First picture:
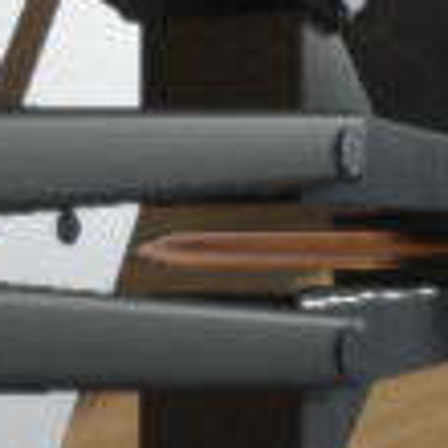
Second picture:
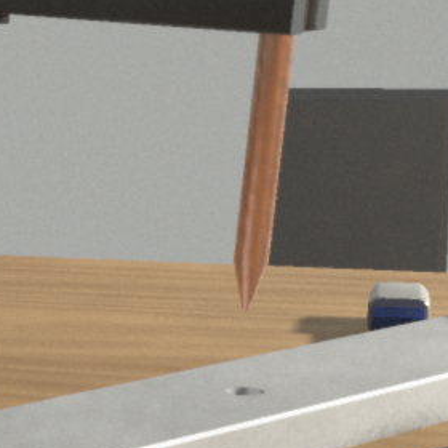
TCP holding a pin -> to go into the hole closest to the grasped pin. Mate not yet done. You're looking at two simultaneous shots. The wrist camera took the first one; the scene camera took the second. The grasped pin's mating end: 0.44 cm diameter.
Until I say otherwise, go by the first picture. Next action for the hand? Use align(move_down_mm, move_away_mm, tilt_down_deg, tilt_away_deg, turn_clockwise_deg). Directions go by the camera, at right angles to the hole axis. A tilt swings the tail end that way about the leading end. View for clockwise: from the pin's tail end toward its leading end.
align(-3.1, -0.4, -1, -5, 0)
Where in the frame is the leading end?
x=137, y=249
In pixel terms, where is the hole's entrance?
x=67, y=227
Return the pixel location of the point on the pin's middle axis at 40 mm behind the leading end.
x=412, y=249
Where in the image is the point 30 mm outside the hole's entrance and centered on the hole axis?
x=249, y=222
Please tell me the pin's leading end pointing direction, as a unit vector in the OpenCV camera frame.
[-0.91, 0.00, 0.41]
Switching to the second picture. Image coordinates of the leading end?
x=245, y=311
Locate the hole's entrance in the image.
x=244, y=391
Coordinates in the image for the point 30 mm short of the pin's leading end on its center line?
x=271, y=82
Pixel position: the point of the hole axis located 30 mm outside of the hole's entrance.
x=251, y=168
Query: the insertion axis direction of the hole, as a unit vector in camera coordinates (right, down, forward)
[0.02, 0.98, 0.20]
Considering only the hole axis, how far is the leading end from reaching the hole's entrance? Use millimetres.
12 mm
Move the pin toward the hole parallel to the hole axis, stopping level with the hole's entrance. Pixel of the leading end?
x=242, y=396
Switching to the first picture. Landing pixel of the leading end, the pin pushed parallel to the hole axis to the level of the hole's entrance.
x=70, y=250
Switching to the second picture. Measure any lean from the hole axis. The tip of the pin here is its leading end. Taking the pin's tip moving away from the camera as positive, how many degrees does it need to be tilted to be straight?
-2°
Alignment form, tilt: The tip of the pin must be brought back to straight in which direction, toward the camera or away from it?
The tip must be brought back 2° toward the camera.
